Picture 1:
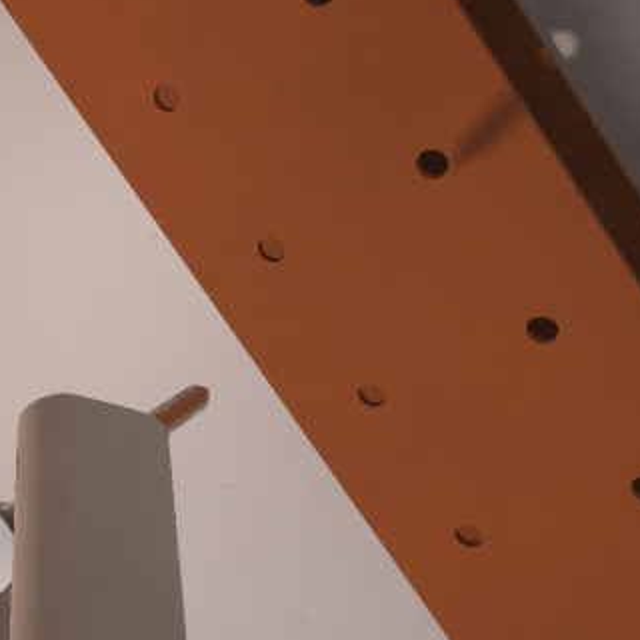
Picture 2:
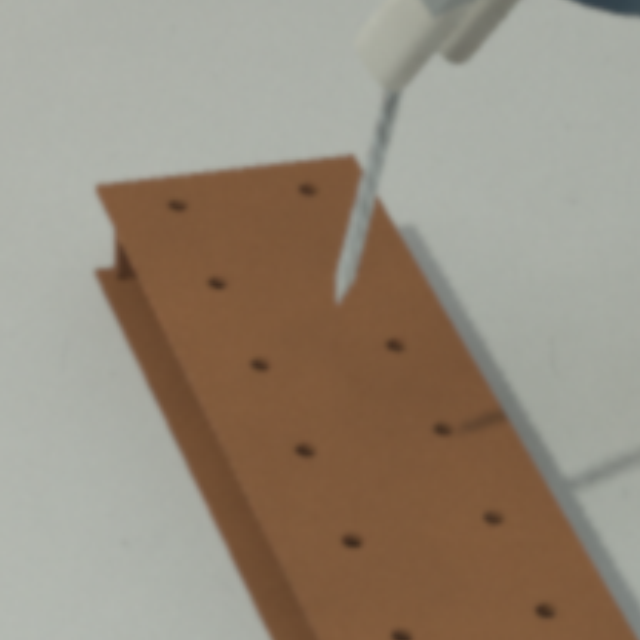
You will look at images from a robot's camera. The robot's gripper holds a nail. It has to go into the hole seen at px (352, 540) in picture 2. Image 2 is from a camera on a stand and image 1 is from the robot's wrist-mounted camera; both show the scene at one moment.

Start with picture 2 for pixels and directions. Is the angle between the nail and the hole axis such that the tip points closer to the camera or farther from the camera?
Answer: closer
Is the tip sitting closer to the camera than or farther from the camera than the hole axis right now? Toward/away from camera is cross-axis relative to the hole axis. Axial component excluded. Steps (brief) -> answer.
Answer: Picture 2: tip at (338, 302), hole at (352, 540)
Picture 1: tip at (207, 389), hole at (371, 395)
Let g be the gap along the axis, d the offset away from picture 2's camera, and s the offset to the right in picture 2
s ≈ -5.4 mm
In picture 2 it looks 42.6 mm out along the axis: 0.77 g + 0.63 d = 42.6
In picture 1 it looks 8.7 mm out along the axis: 0.59 g - 0.66 d - 0.47 s = 8.7
Solving: g = 36.4 mm, d = 23.2 mm
Answer: farther
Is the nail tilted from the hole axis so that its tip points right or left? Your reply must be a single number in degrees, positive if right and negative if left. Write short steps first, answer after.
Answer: Tip at (338, 302)
30 mm back along its center line: (379, 145)
If it were straight, that would be at (347, 162)
The difference has a component of 30.4 px right
At about 5.73 px/mm, that's 30.4 / 5.73 = 5.3 mm
Its back end leans asin(5.3 / 30) = 10° that way, so its tip points left
Answer: -10
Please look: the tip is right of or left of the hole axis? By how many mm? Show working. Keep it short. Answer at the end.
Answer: Tip at (338, 302), hole at (352, 540)
Gap along the axis ≈ 36.4 mm
Pushed straight in, it lands at (328, 461)
Its miss has a component of 29.5 px left
Scale that way ≈ 5.44 px/mm
Offset = 29.5 / 5.44 = 5.4 mm
Answer: 5.4 mm left
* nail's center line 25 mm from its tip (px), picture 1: (138, 437)
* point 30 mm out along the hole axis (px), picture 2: (362, 410)
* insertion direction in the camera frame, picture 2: [-0.14, 0.72, 0.67]
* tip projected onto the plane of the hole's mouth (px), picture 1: (303, 264)
